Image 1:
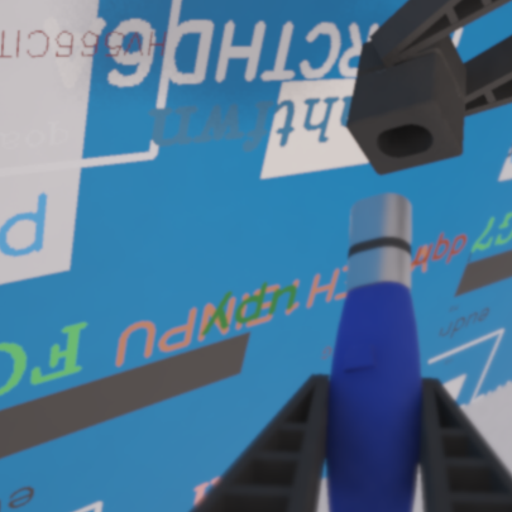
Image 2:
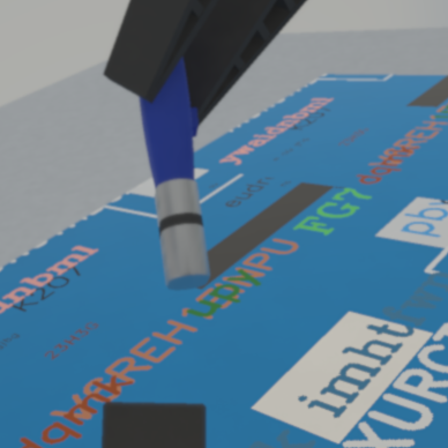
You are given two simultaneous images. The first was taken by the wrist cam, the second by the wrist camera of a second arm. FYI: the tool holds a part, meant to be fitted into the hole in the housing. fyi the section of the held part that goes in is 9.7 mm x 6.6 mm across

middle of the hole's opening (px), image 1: (404, 141)
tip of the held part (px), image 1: (381, 207)
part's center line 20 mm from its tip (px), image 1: (376, 327)
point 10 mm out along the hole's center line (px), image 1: (399, 183)
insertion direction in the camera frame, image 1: [0.10, -0.72, 0.68]
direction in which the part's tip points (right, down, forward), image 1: [0.03, -0.80, 0.59]
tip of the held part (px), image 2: (188, 282)
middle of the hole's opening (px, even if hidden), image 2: (154, 407)
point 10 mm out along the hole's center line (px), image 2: (155, 340)
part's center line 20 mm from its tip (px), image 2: (171, 161)
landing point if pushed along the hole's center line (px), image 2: (187, 408)
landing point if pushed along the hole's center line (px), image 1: (392, 122)
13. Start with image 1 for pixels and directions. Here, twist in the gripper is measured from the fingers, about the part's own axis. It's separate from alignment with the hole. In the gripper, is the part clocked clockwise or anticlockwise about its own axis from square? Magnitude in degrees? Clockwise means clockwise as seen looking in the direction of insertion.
anticlockwise, 29°
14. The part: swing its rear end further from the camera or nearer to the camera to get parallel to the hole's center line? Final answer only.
nearer
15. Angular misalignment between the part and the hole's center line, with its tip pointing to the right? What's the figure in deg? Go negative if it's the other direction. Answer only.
-5
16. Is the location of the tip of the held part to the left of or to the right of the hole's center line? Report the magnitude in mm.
left, 2.5 mm
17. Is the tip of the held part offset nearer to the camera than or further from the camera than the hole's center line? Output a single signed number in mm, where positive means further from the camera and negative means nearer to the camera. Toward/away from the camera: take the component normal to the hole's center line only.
-4.1
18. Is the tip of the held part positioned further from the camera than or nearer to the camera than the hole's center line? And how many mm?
nearer, 4.1 mm
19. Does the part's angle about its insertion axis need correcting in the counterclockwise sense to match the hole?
No.
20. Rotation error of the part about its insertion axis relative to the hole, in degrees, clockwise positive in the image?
-2
